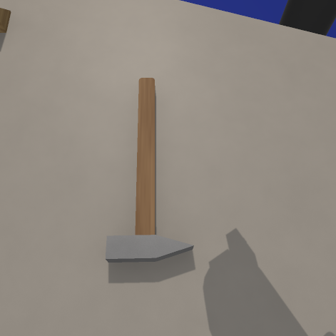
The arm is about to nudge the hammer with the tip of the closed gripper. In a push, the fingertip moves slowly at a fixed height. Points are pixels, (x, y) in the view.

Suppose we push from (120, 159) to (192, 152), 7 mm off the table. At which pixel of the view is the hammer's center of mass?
(142, 234)

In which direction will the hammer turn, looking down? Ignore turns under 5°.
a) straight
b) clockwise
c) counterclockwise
b
